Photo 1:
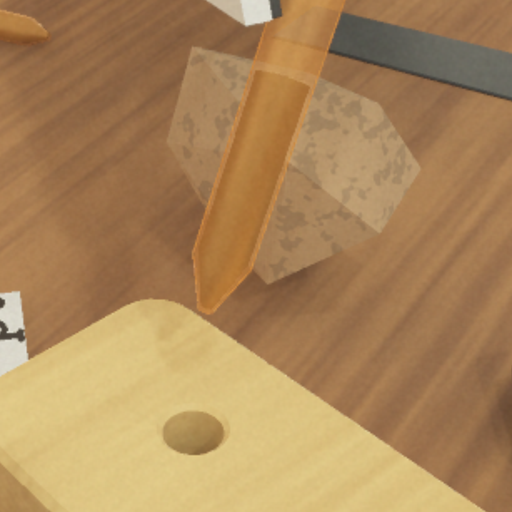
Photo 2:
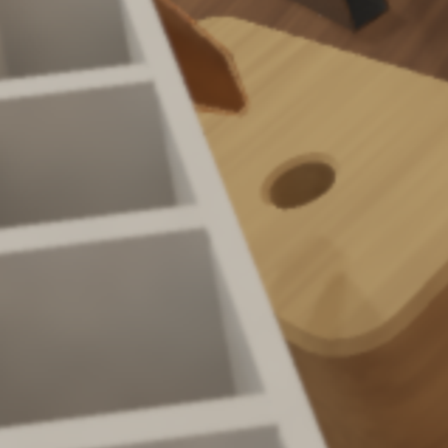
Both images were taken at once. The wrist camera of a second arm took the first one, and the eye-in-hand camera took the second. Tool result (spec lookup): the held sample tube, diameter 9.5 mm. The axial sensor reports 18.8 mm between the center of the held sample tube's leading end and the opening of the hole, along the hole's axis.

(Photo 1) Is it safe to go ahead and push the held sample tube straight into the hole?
No. Tilt the held sample tube's tail end 17 deg to the left and 19 deg nearer to the camera, pivoting on its tip. Shift the held sample tube 2 mm to the left and 7 mm nearer to the camera. Then push it straight in.
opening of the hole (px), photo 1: (193, 428)
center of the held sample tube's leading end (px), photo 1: (205, 310)
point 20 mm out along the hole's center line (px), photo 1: (193, 335)
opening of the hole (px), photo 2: (299, 180)
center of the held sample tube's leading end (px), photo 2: (242, 108)
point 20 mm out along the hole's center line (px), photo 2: (254, 66)
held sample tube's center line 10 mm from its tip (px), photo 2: (198, 72)
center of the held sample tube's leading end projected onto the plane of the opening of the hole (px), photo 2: (287, 217)
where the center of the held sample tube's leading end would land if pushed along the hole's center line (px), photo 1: (204, 396)
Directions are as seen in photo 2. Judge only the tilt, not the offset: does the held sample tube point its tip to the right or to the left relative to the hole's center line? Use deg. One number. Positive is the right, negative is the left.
21
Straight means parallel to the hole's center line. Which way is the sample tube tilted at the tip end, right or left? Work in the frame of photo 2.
Right
